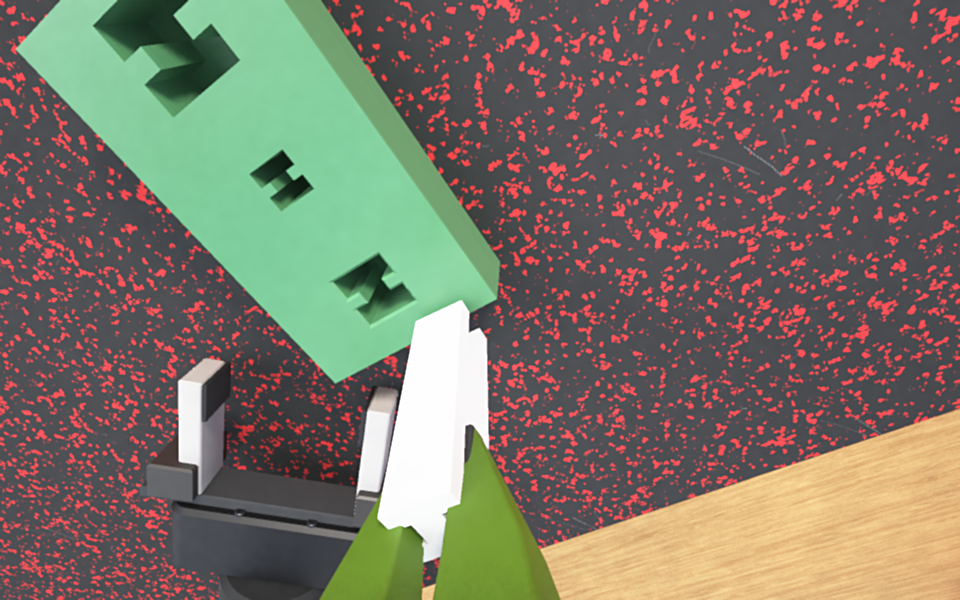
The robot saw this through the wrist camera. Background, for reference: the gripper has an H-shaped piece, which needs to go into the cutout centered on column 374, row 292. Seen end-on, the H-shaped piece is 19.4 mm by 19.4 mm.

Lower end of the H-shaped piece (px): (451, 330)
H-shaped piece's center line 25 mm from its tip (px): (448, 371)
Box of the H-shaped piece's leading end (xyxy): [417, 302, 485, 356]
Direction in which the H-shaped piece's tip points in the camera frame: [0.00, -0.50, 0.86]
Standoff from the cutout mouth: 0.0026 m
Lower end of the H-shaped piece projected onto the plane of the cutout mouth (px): (452, 326)
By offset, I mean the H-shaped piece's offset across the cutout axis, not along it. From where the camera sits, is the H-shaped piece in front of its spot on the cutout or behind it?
behind
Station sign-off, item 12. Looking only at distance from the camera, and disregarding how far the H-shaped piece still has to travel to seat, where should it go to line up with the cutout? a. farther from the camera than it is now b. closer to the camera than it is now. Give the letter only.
b
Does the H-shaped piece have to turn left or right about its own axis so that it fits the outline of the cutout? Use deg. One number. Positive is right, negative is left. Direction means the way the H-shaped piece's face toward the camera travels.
-5
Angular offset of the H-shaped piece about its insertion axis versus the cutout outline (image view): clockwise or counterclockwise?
clockwise
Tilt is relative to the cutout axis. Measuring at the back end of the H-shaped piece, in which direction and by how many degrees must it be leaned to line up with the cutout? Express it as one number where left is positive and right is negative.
+4°
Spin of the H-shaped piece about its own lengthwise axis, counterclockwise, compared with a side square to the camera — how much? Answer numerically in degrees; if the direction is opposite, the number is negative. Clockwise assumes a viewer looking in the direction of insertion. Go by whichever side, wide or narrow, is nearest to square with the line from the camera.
34
